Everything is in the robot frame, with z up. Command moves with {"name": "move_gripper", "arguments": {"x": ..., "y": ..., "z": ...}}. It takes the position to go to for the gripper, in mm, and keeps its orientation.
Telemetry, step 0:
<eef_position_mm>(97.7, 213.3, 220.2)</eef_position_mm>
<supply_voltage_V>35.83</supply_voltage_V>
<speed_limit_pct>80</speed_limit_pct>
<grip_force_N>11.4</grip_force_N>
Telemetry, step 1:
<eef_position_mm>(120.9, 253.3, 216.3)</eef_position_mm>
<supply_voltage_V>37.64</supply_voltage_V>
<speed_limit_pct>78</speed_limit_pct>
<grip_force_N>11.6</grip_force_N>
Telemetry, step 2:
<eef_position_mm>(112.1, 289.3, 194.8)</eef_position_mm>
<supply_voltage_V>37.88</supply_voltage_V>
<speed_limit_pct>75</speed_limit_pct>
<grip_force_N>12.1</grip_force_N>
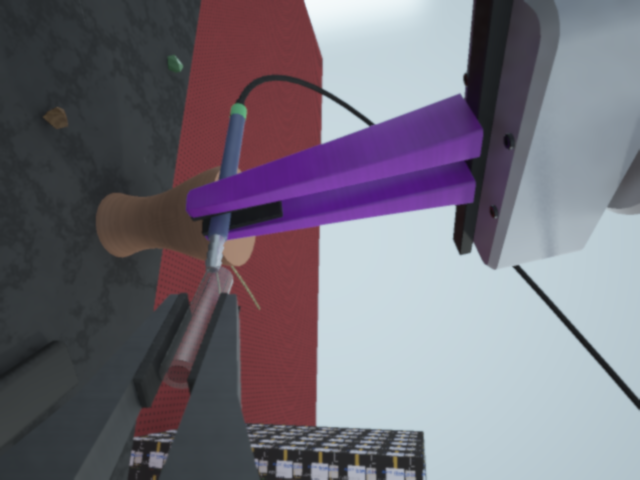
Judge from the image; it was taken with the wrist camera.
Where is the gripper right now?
(112.1, 289.3, 194.8)

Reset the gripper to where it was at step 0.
{"name": "move_gripper", "arguments": {"x": 97.7, "y": 213.3, "z": 220.2}}
